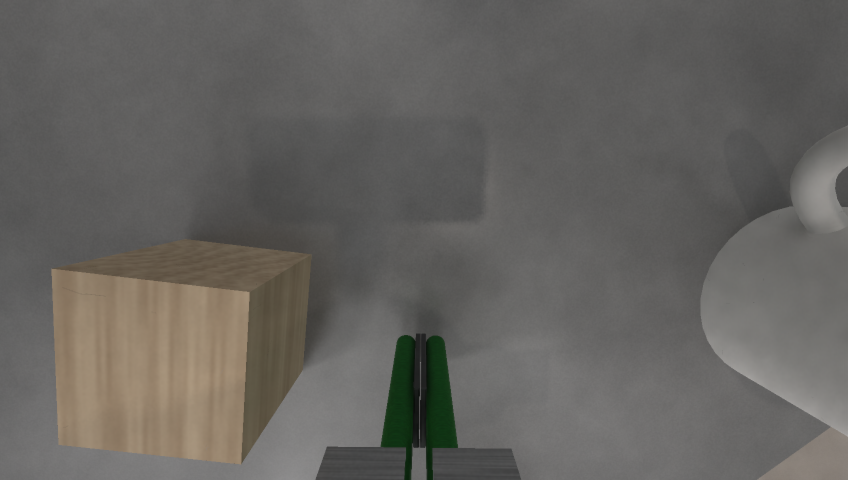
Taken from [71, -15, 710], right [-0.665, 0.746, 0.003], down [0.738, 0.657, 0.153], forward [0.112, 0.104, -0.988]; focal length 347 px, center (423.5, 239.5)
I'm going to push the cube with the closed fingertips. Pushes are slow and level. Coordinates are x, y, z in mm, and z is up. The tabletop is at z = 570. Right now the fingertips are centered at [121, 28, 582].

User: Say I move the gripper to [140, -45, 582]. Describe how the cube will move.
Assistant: It slides, and turns counterclockwise by about 25° (seen from above).
